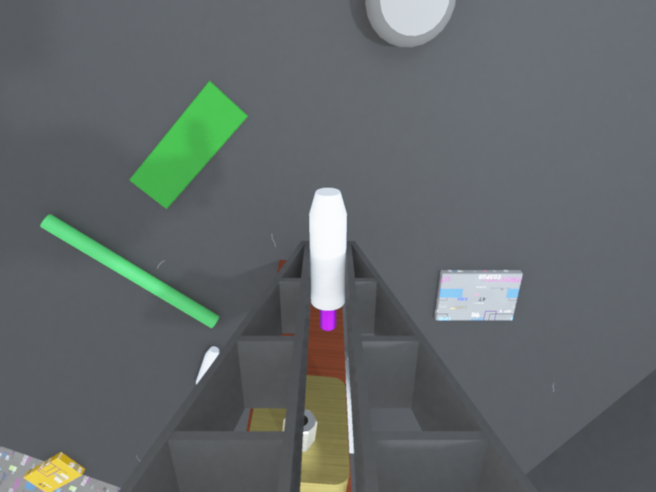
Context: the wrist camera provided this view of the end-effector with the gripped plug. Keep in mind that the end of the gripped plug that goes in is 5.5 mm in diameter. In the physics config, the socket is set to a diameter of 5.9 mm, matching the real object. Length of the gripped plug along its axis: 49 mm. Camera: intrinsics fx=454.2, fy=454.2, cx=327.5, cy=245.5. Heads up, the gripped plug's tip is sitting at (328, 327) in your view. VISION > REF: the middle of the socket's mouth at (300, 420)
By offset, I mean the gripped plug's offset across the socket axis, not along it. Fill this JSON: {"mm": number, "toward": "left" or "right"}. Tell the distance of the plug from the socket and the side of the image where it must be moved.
{"mm": 6, "toward": "left"}
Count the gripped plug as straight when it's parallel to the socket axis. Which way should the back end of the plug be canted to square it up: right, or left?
It should be canted right.
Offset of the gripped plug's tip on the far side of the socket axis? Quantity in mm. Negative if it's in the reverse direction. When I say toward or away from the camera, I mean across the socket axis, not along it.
3
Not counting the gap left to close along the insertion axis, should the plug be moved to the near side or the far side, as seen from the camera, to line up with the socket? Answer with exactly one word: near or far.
near
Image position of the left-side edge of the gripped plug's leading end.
(322, 327)
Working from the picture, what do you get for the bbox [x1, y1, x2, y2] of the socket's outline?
[292, 414, 308, 426]
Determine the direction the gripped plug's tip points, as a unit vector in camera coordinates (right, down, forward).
[0.00, 0.89, 0.46]
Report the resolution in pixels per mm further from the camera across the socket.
2.1
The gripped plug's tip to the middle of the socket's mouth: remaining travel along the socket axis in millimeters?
43 mm
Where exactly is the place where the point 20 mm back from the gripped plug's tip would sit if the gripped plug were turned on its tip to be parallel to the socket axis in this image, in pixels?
(334, 277)
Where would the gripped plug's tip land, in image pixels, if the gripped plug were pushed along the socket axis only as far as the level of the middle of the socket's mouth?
(315, 416)
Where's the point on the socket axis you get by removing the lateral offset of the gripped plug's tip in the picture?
(311, 330)
